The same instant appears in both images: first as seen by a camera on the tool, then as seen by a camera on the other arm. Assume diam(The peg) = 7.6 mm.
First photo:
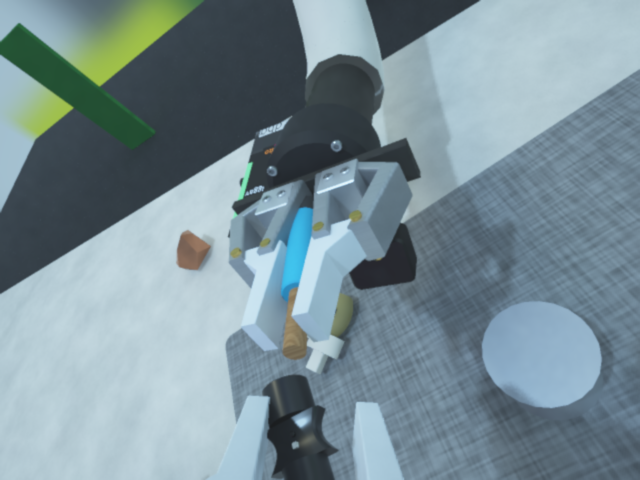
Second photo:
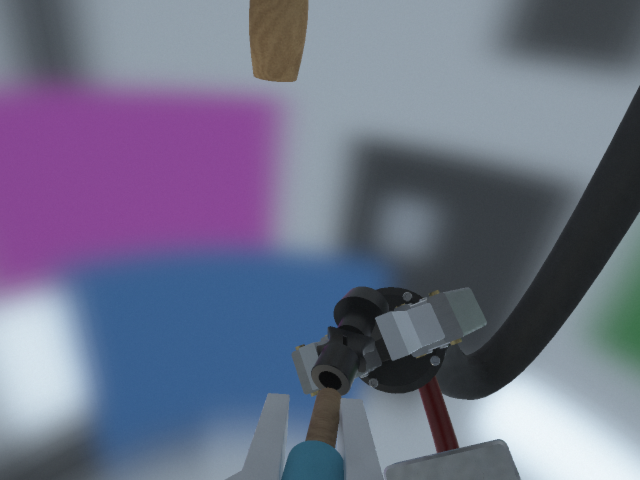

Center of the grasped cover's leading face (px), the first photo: (284, 386)
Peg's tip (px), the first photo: (294, 352)
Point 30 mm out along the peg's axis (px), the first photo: (285, 451)
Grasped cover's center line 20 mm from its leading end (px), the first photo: (303, 459)
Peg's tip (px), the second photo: (329, 399)
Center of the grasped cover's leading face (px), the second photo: (330, 380)
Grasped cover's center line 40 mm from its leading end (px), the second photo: (365, 308)
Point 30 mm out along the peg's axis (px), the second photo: (339, 349)
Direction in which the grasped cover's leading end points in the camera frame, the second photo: [-0.38, 0.43, -0.82]
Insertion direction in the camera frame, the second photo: [-0.15, 0.21, -0.97]
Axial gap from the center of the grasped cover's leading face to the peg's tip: 12.4 mm
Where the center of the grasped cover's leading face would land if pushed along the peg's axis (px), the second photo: (325, 404)
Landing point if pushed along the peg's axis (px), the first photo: (288, 350)
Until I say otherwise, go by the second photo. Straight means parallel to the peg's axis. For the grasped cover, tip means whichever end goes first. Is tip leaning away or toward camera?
away
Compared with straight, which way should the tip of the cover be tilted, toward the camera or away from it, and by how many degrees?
Toward the camera, 17°
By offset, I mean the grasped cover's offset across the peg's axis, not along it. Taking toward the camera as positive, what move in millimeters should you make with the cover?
2.0 mm
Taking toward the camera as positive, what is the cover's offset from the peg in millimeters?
-2.0 mm
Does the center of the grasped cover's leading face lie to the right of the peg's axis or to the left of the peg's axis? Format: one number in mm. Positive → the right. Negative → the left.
-0.8
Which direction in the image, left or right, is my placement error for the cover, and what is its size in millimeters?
Left, 0.8 mm
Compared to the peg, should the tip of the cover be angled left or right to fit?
Right.
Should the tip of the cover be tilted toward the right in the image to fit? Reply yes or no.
yes
